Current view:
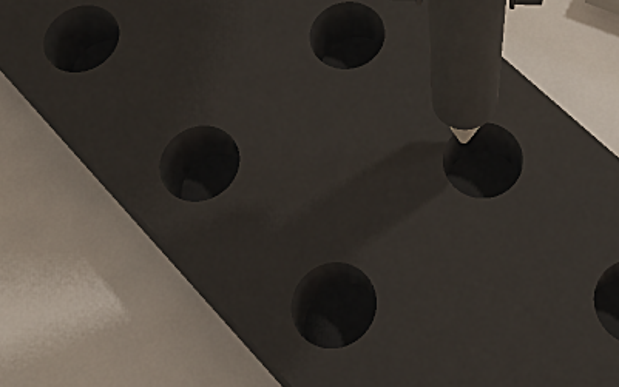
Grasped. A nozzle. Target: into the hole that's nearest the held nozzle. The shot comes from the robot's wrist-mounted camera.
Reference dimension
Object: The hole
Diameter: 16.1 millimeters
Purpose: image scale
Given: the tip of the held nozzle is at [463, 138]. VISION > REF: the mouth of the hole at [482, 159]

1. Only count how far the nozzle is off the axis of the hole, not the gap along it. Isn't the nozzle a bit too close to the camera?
No

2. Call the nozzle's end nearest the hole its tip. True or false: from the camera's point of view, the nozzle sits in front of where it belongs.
False

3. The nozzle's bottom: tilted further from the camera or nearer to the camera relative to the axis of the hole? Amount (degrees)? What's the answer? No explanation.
2° nearer

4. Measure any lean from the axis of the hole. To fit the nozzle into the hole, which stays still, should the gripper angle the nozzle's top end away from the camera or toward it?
Angle the top end 2 degrees toward the camera.
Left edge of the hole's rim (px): [442, 160]
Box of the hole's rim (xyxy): [442, 122, 522, 198]
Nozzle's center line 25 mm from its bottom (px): [465, 82]
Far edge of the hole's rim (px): [482, 122]
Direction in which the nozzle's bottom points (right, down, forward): [-0.01, 0.49, 0.87]
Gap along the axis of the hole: 1.9 mm
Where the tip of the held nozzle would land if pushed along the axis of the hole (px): [464, 141]
